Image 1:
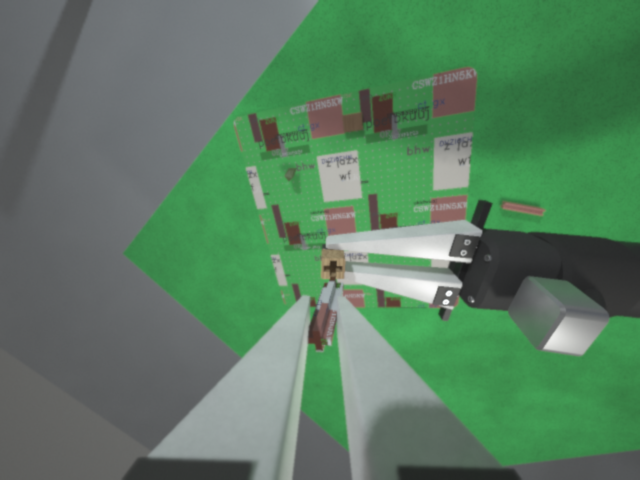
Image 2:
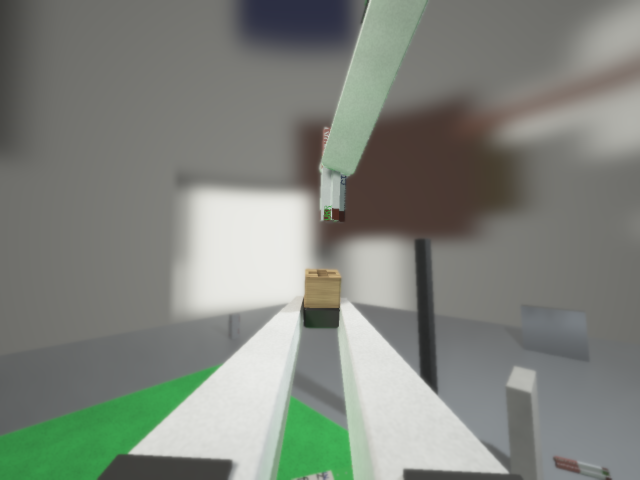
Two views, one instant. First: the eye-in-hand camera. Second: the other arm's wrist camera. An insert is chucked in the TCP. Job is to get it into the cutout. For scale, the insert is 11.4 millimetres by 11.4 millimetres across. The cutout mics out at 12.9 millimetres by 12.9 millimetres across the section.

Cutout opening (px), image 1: (333, 268)
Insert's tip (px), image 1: (334, 285)
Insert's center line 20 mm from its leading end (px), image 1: (328, 306)
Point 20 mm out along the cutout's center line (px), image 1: (334, 285)
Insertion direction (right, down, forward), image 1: [0.02, -0.40, 0.91]
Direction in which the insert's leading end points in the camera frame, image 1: [0.21, -0.38, 0.90]
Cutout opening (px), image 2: (322, 273)
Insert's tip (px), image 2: (331, 221)
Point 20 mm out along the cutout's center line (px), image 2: (324, 230)
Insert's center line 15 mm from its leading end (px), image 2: (333, 189)
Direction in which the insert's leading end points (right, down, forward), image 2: [-0.04, 1.00, -0.08]
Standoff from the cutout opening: 24.3 mm
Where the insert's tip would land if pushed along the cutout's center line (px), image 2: (329, 273)
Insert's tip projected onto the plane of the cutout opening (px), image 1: (332, 264)
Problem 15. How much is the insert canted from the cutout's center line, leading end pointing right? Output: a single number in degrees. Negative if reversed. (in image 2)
0
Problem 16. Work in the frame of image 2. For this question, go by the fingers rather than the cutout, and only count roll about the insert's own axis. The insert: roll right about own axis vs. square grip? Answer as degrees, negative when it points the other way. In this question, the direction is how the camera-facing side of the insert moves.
8
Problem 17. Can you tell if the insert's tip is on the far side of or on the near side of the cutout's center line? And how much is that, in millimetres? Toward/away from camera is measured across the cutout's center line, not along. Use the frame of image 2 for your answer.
Far side, 0.5 mm
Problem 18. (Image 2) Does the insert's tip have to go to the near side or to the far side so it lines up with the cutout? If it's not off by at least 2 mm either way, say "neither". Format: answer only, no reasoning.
neither
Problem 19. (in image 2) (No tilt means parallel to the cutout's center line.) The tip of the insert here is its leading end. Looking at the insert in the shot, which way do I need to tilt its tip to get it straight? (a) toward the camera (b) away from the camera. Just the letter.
b
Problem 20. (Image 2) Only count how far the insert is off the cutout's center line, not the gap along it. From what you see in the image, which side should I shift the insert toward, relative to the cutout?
The left
